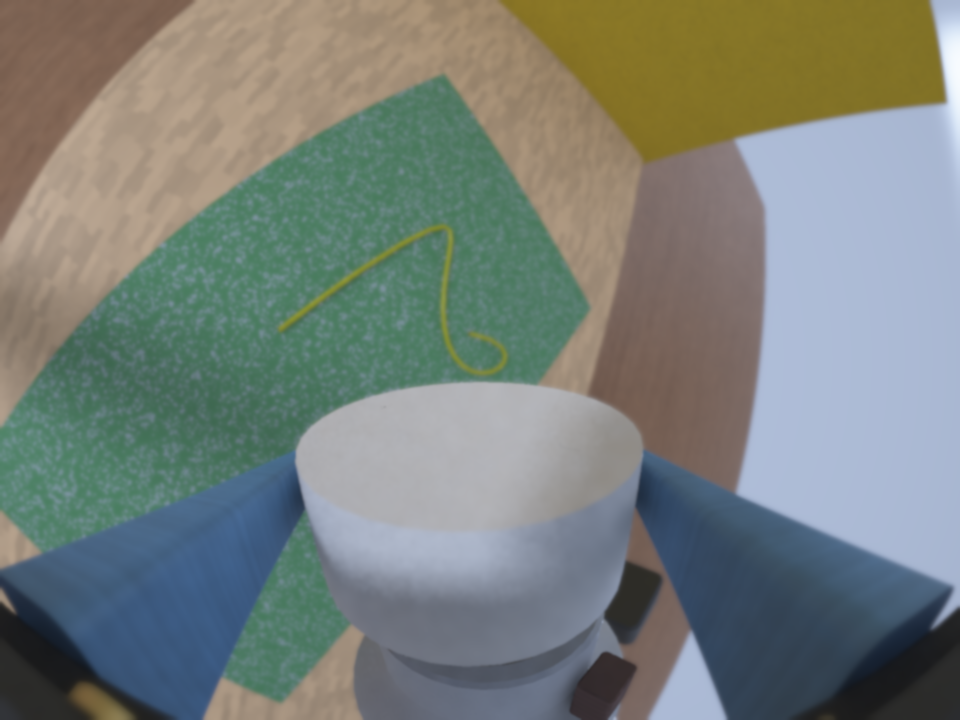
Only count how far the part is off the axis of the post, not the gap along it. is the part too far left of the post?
yes
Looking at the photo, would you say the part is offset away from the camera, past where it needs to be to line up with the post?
No
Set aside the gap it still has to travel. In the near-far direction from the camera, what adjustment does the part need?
Move it farther from the camera.
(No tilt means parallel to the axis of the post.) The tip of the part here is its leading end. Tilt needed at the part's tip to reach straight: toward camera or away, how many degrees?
Away, 3°
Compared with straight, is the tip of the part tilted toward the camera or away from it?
The tip is tilted 3° toward the camera.
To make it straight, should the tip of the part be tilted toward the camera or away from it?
The tip should be tilted 3° away from the camera.
